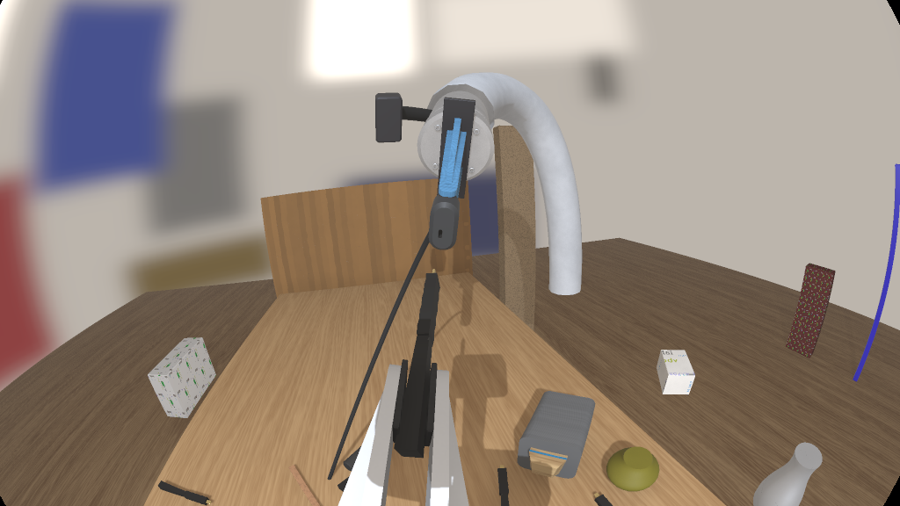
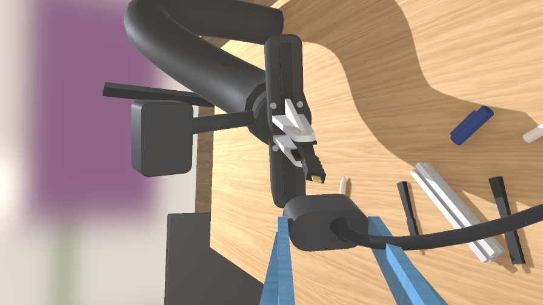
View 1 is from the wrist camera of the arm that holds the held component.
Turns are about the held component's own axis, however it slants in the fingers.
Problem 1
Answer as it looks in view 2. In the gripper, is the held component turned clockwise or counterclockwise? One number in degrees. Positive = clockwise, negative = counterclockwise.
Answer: +15
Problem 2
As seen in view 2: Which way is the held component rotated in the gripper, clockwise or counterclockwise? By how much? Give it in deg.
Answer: Clockwise, 15°
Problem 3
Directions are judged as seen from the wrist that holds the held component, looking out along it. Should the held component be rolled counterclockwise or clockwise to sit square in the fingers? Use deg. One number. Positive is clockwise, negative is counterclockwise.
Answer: +15
